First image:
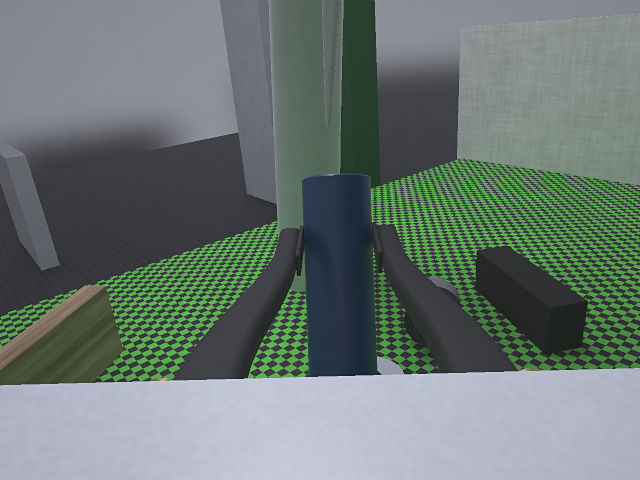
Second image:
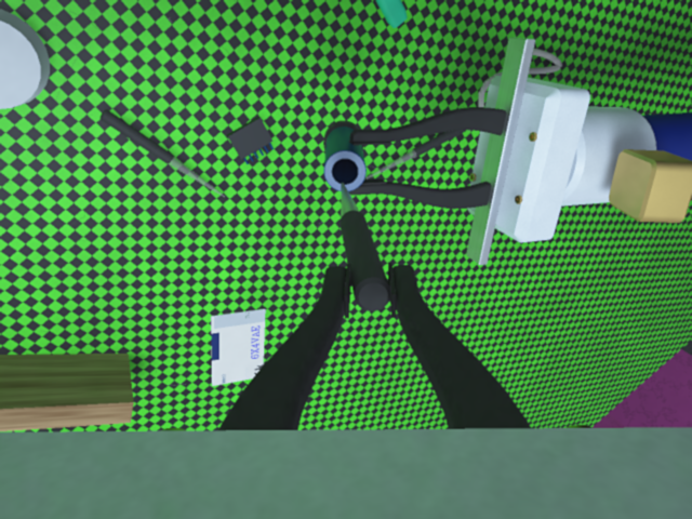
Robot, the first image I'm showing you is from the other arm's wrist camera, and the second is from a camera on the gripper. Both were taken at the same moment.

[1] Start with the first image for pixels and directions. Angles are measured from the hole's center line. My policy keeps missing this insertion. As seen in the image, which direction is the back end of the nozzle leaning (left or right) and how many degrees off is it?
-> Right, 4 degrees

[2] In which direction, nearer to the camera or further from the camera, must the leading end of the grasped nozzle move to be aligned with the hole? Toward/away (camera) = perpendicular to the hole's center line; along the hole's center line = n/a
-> nearer

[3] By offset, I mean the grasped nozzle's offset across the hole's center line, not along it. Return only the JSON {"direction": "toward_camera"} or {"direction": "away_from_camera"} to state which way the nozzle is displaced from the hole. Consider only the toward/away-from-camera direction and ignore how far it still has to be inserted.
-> {"direction": "away_from_camera"}

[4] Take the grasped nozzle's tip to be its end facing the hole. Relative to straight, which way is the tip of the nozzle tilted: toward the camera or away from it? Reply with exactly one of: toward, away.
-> away

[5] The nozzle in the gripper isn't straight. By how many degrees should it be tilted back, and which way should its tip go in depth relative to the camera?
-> 3°, tip toward the camera

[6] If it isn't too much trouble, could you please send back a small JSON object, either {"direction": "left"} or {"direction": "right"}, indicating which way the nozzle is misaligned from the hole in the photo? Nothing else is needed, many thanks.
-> {"direction": "left"}

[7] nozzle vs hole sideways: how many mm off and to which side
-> 1.7 mm, left

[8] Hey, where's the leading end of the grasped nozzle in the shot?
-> (328, 126)

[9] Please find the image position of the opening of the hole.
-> (335, 178)

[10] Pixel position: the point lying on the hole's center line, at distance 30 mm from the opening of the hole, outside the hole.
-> (331, 74)

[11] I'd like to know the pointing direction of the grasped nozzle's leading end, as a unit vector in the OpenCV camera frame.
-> [-0.03, 1.00, 0.05]

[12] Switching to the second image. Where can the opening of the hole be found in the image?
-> (345, 171)

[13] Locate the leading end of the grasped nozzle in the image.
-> (342, 184)

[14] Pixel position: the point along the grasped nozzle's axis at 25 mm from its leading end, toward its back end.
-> (346, 199)

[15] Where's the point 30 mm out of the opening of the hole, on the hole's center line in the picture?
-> (346, 191)

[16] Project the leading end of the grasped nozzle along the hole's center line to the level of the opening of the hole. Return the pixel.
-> (342, 174)

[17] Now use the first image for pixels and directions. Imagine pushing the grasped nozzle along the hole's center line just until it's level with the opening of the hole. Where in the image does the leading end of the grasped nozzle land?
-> (330, 179)
